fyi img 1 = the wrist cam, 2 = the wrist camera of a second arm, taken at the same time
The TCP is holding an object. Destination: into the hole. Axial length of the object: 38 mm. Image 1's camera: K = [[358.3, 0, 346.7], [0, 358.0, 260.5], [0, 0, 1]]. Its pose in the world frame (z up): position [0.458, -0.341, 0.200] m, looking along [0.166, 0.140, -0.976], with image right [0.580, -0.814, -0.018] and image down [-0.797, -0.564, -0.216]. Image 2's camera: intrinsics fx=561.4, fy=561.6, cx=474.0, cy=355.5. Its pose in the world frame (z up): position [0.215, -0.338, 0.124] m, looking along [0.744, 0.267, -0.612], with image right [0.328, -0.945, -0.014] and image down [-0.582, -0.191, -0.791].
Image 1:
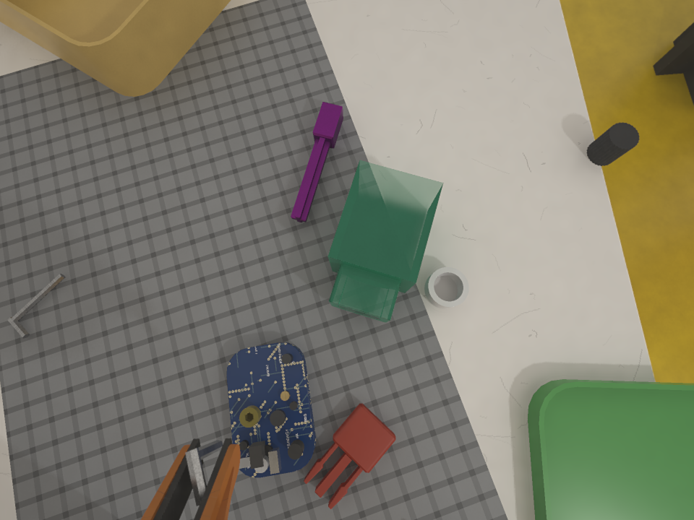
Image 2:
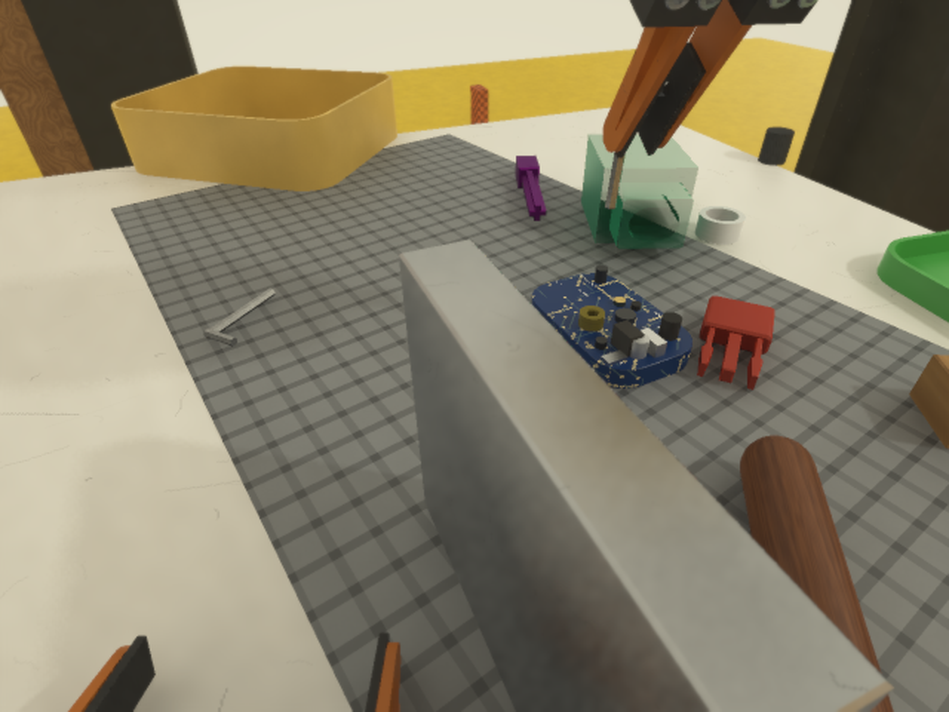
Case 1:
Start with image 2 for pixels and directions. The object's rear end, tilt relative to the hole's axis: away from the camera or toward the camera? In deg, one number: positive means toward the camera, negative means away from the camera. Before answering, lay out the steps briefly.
If it were straight, the object would be seen about 67° from end-on
It's seen about 80° from end-on
Its rear end leans 80 - 67 = 13° away from the camera, so its tip points toward the camera
So: -13
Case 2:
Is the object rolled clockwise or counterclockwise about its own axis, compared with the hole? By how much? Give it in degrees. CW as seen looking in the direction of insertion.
Unclear from this view: somewhere between 13° clockwise and 19° counterclockwise. A closer look or another angle would help.
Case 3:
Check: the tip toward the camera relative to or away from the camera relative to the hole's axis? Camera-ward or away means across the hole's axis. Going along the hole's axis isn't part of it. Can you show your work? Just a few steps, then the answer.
Image 2: tip at (610, 208), hole at (592, 312)
Image 1: tip at (218, 445), hole at (248, 417)
Let g be the gap along the axis, d the offset away from image 2's camera, and s the offset to the right in image 2
s ≈ 1.1 mm
In image 2 it looks 34.4 mm out along the axis: 0.84 g + 0.54 d = 34.4
In image 1 it looks 14.2 mm out along the axis: 0.32 g - 0.86 d - 0.39 s = 14.2
Solving: g = 41.9 mm, d = -1.4 mm
So: Toward
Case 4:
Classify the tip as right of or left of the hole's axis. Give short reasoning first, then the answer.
Tip at (610, 208), hole at (592, 312)
Gap along the axis ≈ 41.8 mm
Pushed straight in, it lands at (595, 314)
Its miss has a component of 3.0 px right
Scale that way ≈ 2.72 px/mm
Offset = 3.0 / 2.72 = 1.1 mm
So: Right
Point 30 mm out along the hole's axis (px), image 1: (228, 432)
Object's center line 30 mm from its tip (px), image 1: (198, 454)
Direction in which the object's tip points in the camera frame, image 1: [-0.12, 0.38, 0.92]
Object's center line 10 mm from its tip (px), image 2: (615, 176)
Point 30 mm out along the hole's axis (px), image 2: (602, 239)
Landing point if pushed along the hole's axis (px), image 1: (249, 421)
